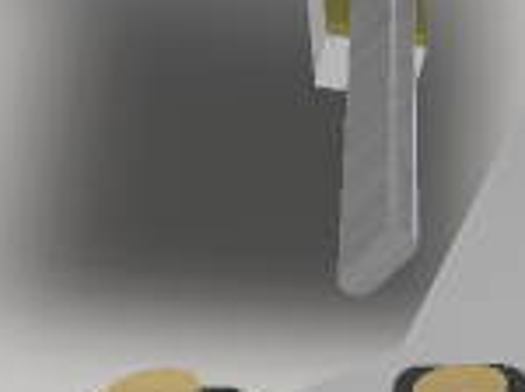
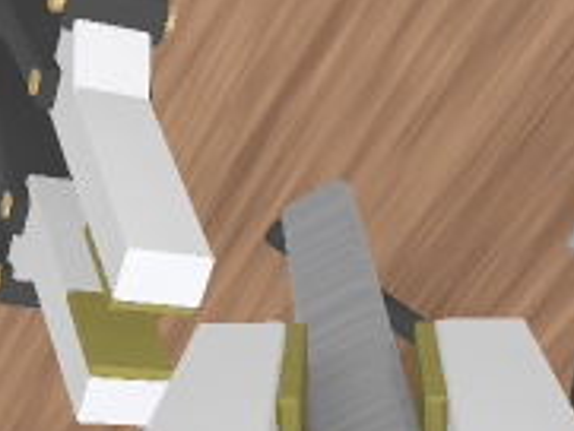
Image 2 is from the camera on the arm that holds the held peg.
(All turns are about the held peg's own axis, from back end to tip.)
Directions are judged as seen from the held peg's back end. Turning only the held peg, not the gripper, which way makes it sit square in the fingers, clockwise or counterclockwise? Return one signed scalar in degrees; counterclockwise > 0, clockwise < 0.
-27

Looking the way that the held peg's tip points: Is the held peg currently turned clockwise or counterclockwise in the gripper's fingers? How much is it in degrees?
27° counterclockwise

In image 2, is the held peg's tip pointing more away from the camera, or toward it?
away
